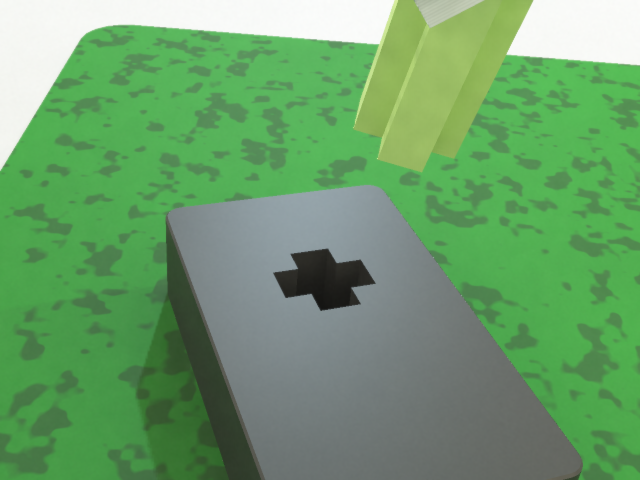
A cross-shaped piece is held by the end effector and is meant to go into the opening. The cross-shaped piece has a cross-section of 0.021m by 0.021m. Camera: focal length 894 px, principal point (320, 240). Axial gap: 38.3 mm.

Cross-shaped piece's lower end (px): (406, 128)
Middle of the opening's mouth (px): (324, 278)
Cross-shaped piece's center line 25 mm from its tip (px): (445, 35)
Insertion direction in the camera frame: [-0.08, 0.82, 0.57]
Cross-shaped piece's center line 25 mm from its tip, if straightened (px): (424, 9)
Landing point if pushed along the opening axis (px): (384, 277)
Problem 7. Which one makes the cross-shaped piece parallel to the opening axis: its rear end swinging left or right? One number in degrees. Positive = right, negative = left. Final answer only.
-9
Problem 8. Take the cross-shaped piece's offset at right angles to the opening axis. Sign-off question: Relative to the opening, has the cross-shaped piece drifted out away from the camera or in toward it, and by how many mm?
Out away from the camera, 3.0 mm
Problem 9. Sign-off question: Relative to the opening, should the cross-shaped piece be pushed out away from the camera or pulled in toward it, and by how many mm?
In toward the camera, 3.0 mm
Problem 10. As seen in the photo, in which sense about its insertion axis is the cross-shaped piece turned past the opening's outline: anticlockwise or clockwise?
clockwise
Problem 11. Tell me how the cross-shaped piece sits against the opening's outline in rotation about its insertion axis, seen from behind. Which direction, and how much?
Clockwise, 28 degrees
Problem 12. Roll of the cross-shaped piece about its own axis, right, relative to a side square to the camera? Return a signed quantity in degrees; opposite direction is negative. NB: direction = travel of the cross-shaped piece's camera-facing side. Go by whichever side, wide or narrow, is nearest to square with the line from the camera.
9
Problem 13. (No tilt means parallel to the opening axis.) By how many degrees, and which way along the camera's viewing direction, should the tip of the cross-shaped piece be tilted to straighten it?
19° toward the camera
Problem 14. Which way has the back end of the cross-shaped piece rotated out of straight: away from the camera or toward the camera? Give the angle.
Toward the camera, 19°
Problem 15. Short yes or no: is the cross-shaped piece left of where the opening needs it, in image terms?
No
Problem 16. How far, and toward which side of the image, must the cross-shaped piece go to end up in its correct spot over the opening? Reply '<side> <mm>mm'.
left 13.4mm
